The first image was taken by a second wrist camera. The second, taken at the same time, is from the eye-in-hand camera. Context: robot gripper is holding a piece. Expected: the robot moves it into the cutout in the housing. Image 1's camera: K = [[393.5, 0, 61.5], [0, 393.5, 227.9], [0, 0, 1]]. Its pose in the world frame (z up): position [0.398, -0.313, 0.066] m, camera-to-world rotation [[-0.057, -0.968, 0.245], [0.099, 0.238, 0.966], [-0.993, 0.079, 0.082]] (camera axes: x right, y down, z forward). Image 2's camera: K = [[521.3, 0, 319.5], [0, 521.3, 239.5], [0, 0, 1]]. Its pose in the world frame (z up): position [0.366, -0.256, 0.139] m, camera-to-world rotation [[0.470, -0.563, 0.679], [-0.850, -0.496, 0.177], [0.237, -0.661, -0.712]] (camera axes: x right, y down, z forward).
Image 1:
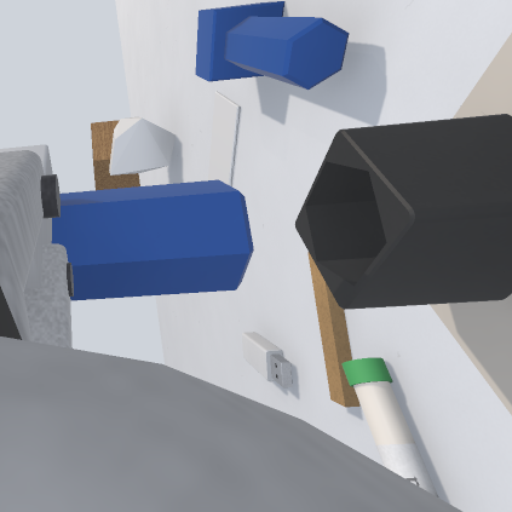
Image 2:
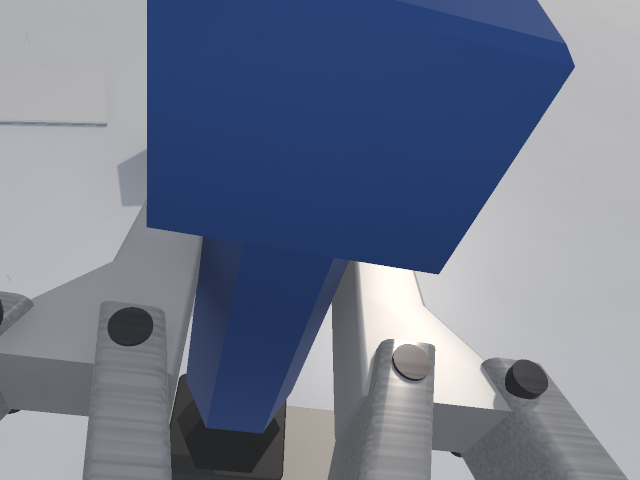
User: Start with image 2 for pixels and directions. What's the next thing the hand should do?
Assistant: It's lined up and straight, so guide it straight in.
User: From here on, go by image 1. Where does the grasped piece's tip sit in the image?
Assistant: (233, 232)
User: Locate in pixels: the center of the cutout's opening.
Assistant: (339, 221)
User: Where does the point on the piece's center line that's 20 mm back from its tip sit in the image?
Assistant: (126, 240)
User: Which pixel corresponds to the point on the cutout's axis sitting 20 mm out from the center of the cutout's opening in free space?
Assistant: (228, 230)
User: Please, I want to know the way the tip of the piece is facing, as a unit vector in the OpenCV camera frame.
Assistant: [0.99, -0.08, -0.08]
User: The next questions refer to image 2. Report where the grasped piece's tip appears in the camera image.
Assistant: (238, 388)
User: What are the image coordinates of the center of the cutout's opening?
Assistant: (229, 424)
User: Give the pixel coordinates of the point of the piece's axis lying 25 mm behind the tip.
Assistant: (257, 320)
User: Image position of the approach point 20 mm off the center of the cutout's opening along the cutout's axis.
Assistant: (240, 383)
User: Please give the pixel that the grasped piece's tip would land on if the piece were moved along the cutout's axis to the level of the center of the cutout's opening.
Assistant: (228, 426)
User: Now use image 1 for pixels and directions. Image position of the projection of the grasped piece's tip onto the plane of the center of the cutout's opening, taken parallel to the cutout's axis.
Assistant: (340, 224)
